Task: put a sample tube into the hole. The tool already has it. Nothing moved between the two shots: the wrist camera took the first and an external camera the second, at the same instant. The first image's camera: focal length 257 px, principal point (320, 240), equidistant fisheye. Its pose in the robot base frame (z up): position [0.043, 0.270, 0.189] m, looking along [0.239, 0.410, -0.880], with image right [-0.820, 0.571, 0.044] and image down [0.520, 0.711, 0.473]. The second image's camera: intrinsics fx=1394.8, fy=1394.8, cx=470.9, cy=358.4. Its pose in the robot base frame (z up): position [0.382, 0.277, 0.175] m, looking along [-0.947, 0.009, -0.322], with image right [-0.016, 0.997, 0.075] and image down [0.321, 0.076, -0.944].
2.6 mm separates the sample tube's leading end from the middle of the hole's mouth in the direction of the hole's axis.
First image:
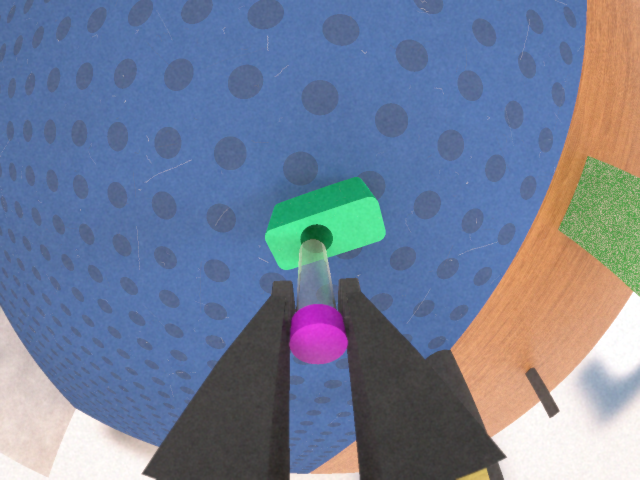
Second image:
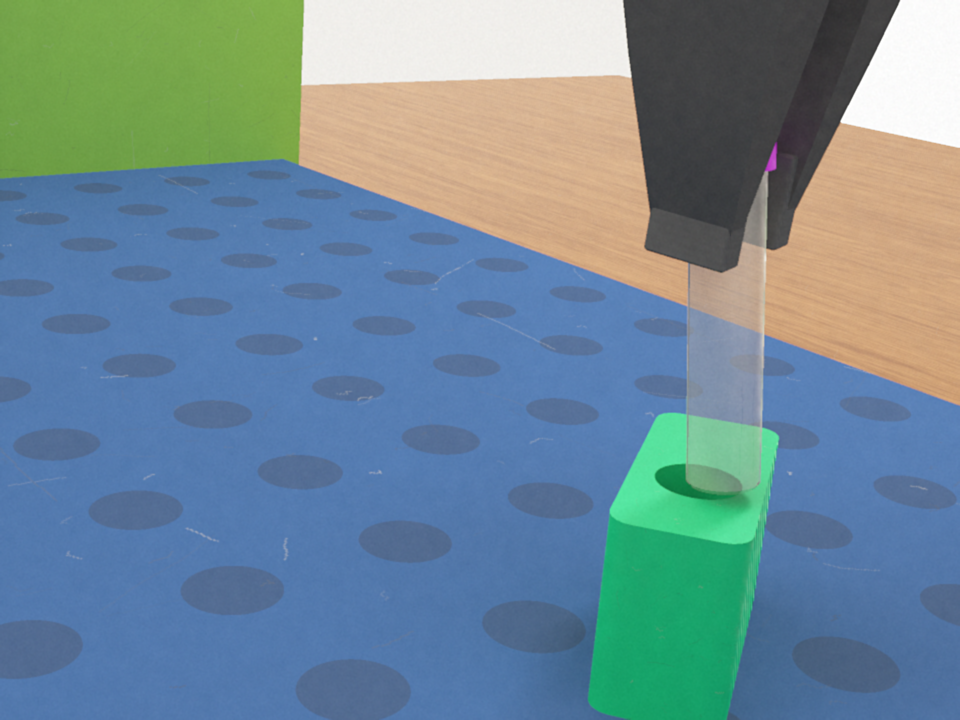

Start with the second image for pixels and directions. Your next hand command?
Tilt the sample tube's tail end 7° to the right and 3° nearer to the camera, pivoting on its tip. Shift the sample tube 5.6 mm to the left and 5.3 mm further from the camera. Then slide it straight in.
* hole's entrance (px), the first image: (316, 239)
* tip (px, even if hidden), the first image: (312, 251)
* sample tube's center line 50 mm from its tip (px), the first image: (315, 294)
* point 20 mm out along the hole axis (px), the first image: (317, 256)
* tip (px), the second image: (723, 483)
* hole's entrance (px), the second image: (698, 481)
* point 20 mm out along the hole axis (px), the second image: (709, 400)
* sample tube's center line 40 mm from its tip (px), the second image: (725, 311)
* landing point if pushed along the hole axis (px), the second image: (721, 493)
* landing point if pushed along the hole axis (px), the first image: (312, 249)
